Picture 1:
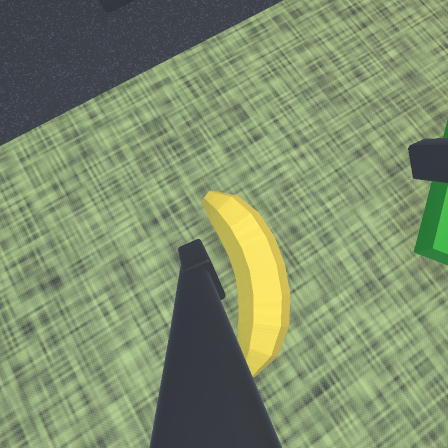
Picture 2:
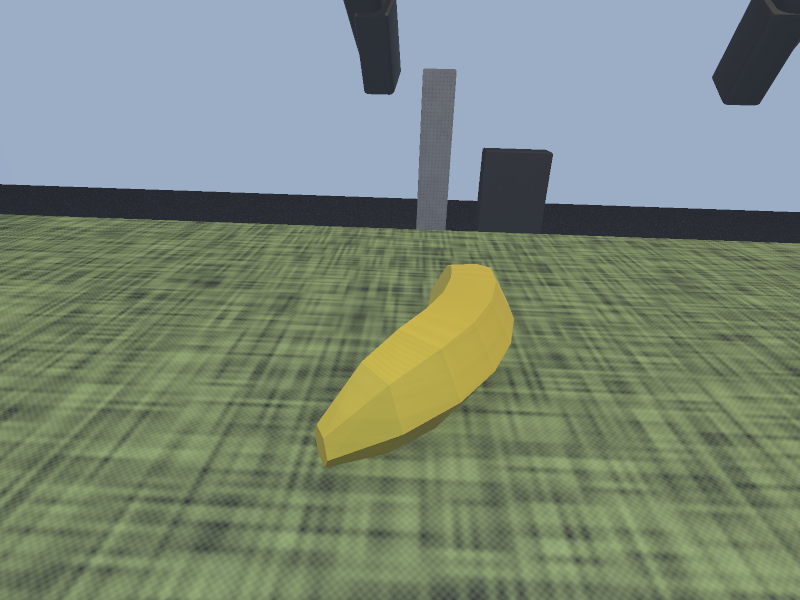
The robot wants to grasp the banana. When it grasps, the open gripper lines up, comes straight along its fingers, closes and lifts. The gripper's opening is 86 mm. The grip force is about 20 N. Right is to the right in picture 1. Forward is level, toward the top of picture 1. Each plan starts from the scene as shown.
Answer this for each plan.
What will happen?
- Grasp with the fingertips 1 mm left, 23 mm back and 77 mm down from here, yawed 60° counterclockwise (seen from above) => A finger hits the banana on the way in.
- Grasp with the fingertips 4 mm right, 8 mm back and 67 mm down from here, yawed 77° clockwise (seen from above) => A finger hits the banana on the way in.
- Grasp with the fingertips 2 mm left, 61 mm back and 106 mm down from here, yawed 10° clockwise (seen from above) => A finger hits the table on the way in.
